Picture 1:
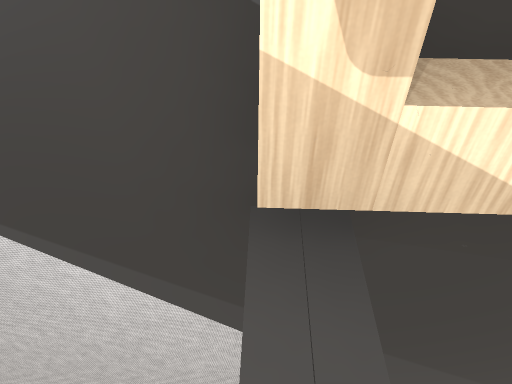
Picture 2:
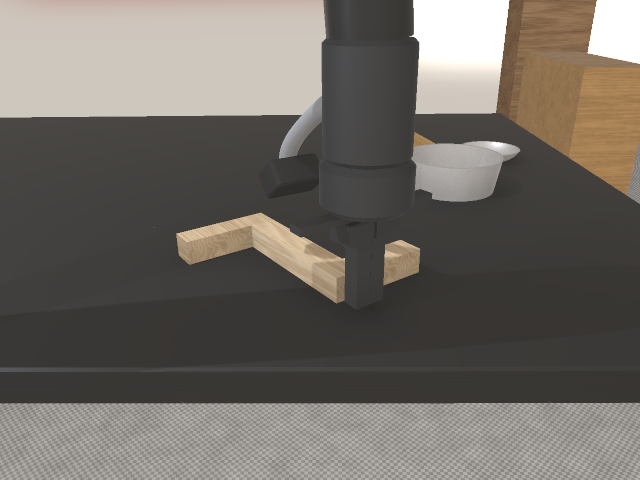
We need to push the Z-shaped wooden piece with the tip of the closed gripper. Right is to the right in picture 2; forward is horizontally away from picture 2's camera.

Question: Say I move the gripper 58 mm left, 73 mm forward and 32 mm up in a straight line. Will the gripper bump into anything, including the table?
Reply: Yes.
